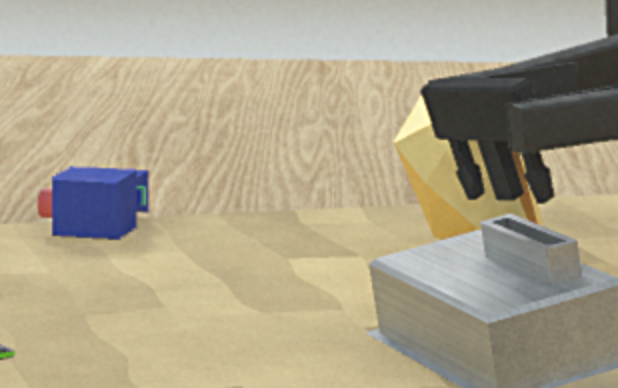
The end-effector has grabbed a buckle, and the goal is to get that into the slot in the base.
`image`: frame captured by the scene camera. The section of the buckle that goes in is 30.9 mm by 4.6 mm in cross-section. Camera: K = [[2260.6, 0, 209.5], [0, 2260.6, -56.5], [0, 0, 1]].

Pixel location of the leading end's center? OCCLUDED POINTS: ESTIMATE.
(510, 198)

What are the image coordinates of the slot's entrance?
(527, 231)

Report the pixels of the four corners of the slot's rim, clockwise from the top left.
(490, 221), (507, 217), (566, 240), (549, 245)

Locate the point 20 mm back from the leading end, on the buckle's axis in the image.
(487, 127)

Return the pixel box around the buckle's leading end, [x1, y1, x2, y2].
[466, 192, 556, 203]

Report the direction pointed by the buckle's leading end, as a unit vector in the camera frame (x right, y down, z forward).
[0.32, 0.93, 0.20]

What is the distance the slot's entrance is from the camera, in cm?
59.5 cm

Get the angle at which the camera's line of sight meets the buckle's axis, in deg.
70.3

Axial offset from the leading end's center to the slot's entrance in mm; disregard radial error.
8 mm

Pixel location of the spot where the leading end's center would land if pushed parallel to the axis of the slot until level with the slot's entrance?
(515, 228)

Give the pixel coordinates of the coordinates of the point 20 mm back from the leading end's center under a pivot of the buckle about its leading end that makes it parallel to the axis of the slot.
(499, 123)

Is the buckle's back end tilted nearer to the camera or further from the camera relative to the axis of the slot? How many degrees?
4.3° nearer

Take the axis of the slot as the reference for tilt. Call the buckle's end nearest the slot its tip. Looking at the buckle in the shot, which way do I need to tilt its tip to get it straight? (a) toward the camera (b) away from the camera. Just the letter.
a

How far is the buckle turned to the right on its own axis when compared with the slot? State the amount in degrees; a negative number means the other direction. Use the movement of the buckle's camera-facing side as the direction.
+19.2

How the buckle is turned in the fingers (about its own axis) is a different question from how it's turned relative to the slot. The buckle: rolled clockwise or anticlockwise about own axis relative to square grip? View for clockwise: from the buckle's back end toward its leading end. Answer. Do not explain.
anticlockwise

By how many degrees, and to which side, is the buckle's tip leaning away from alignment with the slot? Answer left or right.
9.3 degrees, right

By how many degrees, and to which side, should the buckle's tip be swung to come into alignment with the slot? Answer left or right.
9.3 degrees, left

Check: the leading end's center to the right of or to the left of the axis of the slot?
left

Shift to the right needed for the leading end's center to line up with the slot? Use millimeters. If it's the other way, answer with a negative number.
+3

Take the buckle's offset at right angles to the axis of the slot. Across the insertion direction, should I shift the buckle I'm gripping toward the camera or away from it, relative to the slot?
I should shift it toward the camera.

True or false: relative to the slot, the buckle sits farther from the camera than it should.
True

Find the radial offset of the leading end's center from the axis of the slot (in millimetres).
5

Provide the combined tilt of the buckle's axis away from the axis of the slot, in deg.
10.3
